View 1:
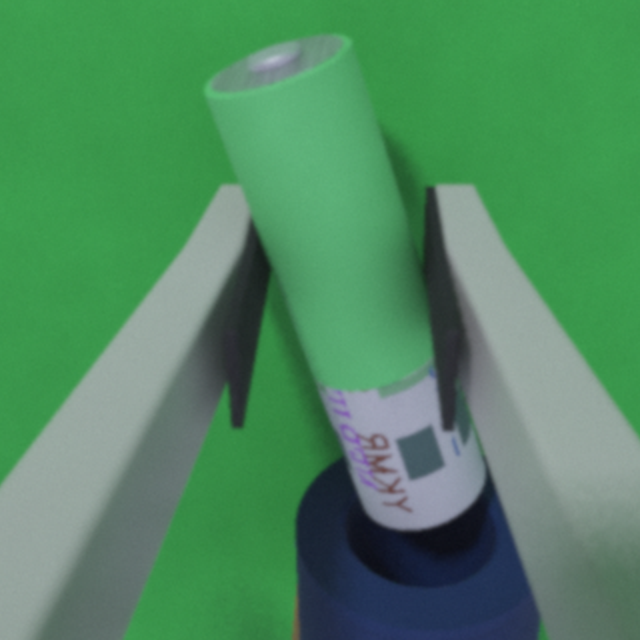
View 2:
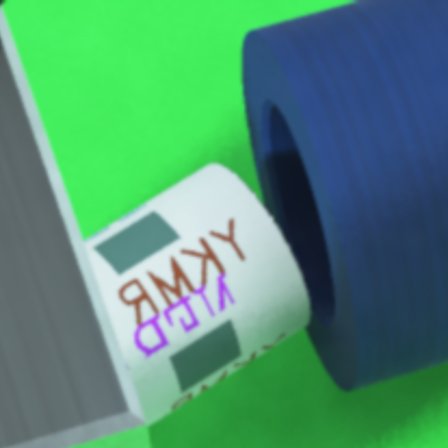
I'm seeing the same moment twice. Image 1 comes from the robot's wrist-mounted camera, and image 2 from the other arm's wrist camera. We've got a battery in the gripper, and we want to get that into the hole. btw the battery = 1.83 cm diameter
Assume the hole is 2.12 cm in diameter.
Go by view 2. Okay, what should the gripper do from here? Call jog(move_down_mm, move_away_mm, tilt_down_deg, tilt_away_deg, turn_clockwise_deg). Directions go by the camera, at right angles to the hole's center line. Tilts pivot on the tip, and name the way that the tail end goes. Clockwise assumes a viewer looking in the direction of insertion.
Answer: jog(-1.7, -3.7, -15, 8, 0)
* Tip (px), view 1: [423, 482]
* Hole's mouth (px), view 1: [420, 523]
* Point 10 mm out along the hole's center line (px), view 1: [422, 468]
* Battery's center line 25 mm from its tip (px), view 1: [373, 340]
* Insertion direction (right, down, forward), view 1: [0.02, 0.91, 0.42]
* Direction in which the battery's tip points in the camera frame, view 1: [0.30, 0.88, 0.37]
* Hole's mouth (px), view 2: [297, 215]
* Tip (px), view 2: [259, 245]
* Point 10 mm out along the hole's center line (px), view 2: [199, 243]
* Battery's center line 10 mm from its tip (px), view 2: [176, 296]
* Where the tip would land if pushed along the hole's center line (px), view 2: [295, 234]
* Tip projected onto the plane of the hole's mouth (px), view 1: [422, 502]
